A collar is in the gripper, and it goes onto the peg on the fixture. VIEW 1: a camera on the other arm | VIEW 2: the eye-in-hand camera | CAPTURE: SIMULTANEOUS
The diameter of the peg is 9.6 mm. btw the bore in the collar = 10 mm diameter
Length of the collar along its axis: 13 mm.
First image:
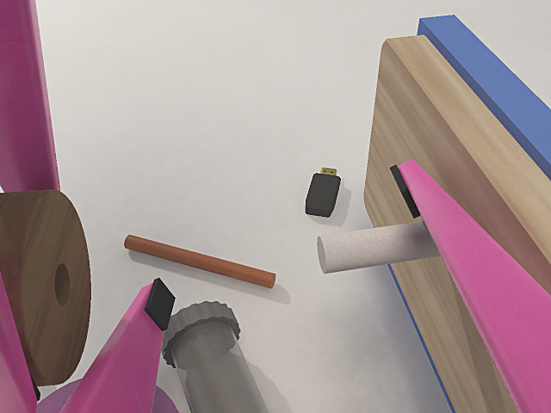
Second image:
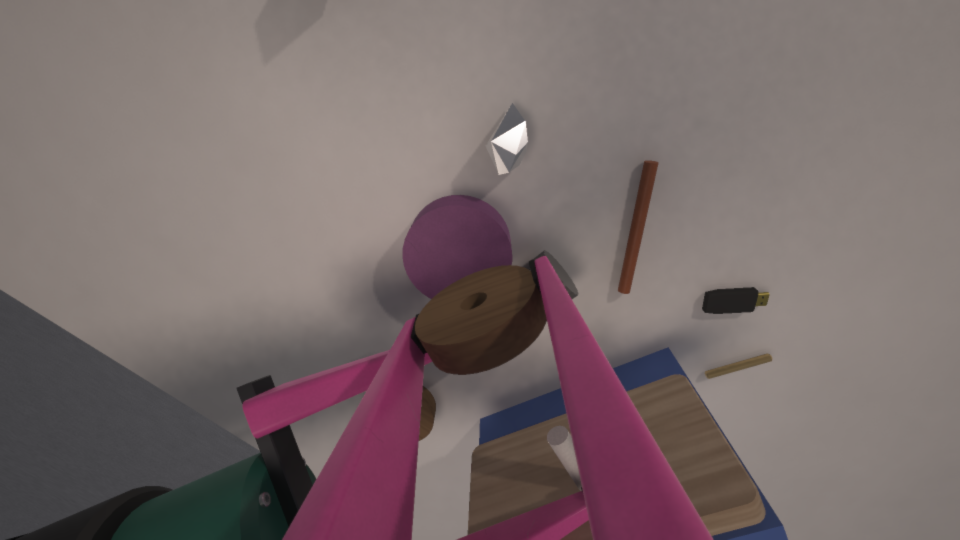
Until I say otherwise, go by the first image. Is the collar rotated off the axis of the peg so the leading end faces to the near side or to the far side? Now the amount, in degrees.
Near side, 3°
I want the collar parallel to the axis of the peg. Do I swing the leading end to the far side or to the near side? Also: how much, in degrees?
Far side, 3°
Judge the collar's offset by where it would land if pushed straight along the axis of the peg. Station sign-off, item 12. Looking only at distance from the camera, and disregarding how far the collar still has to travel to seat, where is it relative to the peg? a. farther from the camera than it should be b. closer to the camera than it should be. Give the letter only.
b
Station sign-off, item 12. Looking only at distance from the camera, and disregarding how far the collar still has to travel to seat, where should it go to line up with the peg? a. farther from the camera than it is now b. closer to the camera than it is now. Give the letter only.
a
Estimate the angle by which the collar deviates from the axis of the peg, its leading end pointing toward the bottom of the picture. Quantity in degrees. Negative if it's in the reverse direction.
4
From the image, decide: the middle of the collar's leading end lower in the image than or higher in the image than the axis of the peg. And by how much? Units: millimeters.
Higher, 2.2 mm
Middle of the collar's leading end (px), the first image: (62, 284)
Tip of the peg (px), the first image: (321, 255)
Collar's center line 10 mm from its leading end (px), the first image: (18, 287)
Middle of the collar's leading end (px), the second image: (487, 329)
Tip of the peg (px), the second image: (557, 435)
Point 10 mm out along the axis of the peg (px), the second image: (547, 419)
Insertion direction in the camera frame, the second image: [0.48, 0.79, 0.38]
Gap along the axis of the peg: 62.2 mm
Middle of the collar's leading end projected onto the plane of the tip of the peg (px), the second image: (558, 441)
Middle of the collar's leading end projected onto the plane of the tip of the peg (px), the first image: (321, 246)
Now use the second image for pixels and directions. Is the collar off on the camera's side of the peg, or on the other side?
the camera's side
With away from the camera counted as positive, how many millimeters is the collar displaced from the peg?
-3.0 mm
